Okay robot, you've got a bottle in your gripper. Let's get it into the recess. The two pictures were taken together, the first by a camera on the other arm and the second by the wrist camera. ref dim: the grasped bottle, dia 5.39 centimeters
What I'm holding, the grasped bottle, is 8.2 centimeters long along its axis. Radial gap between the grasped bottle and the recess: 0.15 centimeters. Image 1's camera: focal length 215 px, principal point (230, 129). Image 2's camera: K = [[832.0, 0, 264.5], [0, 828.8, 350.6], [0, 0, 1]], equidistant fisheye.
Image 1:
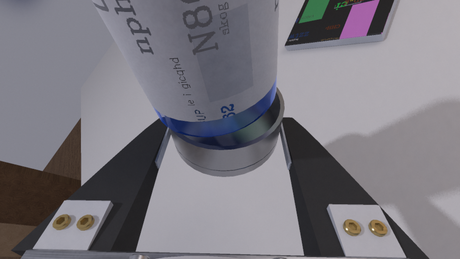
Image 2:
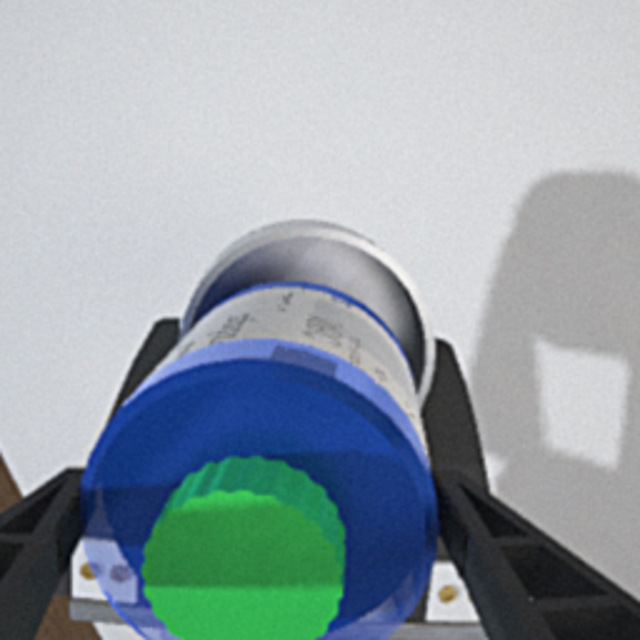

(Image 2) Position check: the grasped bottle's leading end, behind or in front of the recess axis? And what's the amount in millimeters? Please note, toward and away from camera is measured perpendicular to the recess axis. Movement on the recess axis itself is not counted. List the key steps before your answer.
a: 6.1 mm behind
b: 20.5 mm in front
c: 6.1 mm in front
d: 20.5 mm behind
Image 2: leading end at (293, 398), recess at (307, 356)
Image 1: leading end at (215, 92), recess at (224, 101)
Let g be the gap along the axis, d the offset away from image 2's camera, and s the offset to the right in image 2
s ≈ -4.7 mm
In image 2 it looks 8.5 mm out along the axis: 0.25 g + 0.97 d + 0.05 s = 8.5
In image 1 it looks 4.1 mm out along the axis: 0.75 g - 0.66 d + 0.1 s = 4.1
Solving: g = 11.4 mm, d = 6.1 mm
So: a

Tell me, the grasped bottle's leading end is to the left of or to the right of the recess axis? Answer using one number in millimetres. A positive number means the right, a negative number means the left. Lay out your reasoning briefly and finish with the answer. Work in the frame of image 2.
Leading end at (293, 398), recess at (307, 356)
Gap along the axis ≈ 11.4 mm
Pushed straight in, it lands at (291, 384)
Its miss has a component of 19.9 px to the left
Scale that way ≈ 4.24 px/mm
Offset = 19.9 / 4.24 = 4.7 mm
So: -4.7

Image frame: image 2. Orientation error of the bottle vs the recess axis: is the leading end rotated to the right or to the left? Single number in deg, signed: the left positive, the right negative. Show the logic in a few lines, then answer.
Leading end at (293, 398)
50 mm back along its center line: (268, 486)
If it were straight, that would be at (302, 486)
The difference has a component of 34.5 px to the left
At about 6.0 px/mm, that's 34.5 / 6.0 = 5.8 mm
Its rear end leans asin(5.8 / 50) = 7° that way, so its leading end points to the right
So: -7
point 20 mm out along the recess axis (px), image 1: (222, 67)
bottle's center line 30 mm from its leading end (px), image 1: (199, 26)
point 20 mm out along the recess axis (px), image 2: (312, 380)
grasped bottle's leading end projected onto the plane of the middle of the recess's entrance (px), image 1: (217, 110)

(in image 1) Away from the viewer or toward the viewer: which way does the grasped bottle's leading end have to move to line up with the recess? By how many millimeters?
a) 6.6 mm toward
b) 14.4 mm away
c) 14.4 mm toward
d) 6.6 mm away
d
